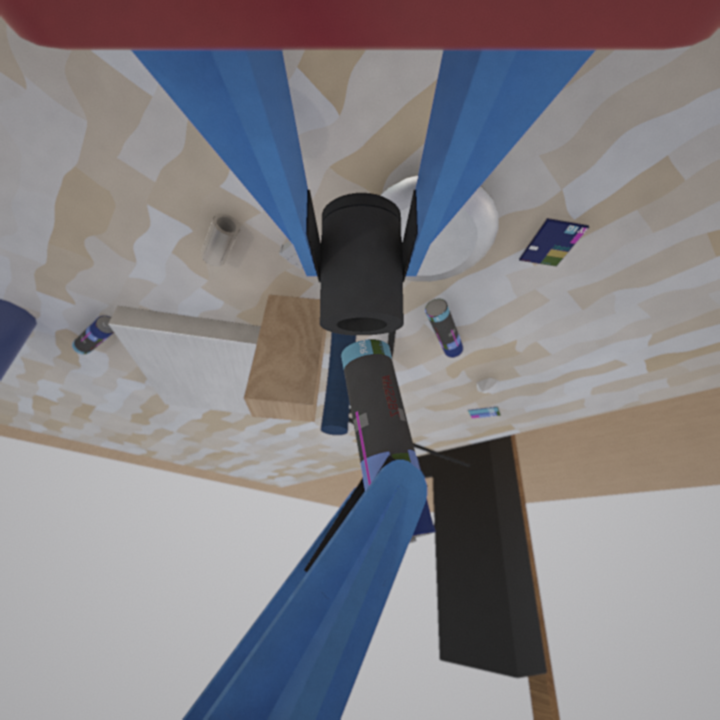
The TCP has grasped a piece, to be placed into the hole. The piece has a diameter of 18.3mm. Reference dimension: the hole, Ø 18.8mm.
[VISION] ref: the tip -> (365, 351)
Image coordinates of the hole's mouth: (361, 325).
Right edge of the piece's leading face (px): (388, 347)
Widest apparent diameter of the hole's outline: 51 px
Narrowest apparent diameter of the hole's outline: 14 px
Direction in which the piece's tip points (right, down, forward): [-0.18, -0.86, 0.48]
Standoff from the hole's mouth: 8.9 mm
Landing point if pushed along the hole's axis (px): (365, 328)
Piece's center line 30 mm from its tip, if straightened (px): (365, 432)

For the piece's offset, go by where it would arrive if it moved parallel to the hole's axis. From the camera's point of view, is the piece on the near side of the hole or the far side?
The far side.

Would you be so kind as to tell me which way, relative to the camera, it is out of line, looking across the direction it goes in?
Away from the camera

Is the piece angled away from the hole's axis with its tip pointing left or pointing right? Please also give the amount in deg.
Left, 10 degrees

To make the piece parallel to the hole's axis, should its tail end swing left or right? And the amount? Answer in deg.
Left, 10 degrees

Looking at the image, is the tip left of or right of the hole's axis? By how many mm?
Right, 1.2 mm

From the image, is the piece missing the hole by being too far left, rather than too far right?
No

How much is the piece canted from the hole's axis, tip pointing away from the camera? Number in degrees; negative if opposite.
18

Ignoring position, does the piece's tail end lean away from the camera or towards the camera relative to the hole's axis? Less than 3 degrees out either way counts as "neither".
Towards
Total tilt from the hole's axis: 21 degrees
